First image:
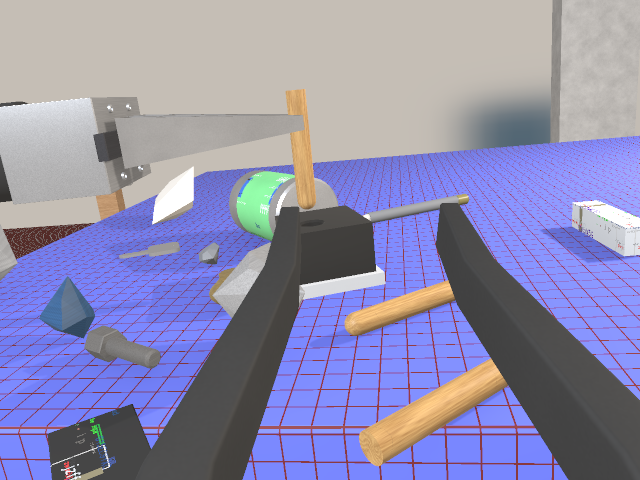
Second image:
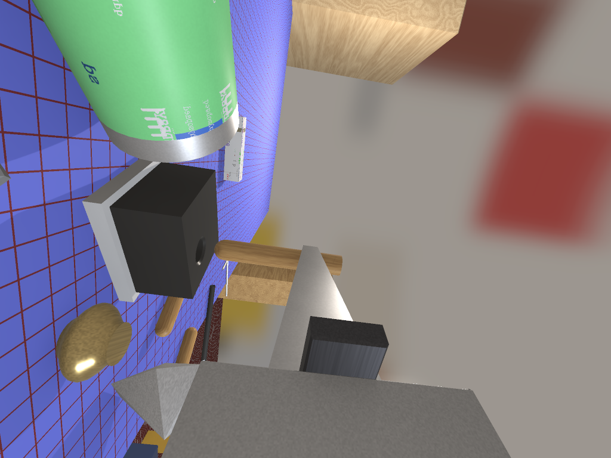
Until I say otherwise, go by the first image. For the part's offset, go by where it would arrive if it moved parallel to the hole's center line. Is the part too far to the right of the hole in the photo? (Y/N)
N
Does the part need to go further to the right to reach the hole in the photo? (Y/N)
Y
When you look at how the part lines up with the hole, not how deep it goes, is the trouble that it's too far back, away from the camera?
Yes
